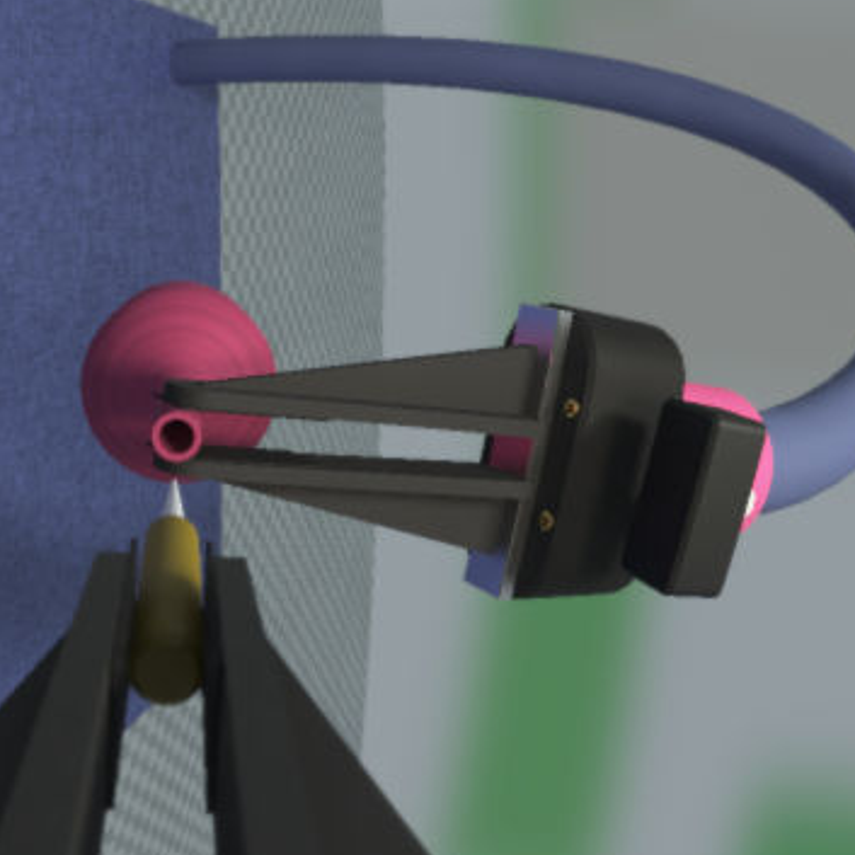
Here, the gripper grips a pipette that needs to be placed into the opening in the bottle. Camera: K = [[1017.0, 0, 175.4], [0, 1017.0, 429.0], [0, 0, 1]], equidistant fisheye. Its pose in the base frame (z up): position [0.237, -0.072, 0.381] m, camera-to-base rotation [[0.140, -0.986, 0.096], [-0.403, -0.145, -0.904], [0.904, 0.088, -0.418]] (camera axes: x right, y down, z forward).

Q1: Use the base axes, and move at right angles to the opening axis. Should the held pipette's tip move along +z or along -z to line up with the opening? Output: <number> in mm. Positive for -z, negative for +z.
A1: -0.4
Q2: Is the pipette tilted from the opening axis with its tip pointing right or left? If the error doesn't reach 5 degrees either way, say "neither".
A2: neither
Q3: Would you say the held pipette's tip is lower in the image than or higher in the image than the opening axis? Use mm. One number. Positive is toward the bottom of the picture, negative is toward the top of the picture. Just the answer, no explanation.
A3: 8.9
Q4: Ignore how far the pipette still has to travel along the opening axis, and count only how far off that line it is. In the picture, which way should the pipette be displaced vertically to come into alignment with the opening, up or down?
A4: Up
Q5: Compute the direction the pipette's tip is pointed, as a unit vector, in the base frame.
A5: [0.23, -0.88, -0.42]
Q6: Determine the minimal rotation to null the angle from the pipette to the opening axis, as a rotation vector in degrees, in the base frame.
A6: [0, -1, 2]
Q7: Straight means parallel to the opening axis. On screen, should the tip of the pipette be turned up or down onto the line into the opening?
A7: up
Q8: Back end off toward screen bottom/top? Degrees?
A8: Toward screen top, 2°
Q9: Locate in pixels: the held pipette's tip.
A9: [173, 481]
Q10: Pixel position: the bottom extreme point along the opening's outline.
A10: [176, 454]
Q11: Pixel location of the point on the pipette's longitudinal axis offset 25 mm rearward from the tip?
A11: [173, 505]
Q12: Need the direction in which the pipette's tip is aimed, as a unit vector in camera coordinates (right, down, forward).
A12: [0.01, -0.14, 0.99]
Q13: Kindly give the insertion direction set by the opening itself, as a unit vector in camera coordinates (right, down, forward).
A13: [0.01, -0.18, 0.98]
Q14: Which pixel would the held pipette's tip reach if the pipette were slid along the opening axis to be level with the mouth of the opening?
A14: [174, 475]
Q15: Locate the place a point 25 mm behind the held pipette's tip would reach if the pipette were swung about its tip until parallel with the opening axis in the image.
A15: [172, 509]
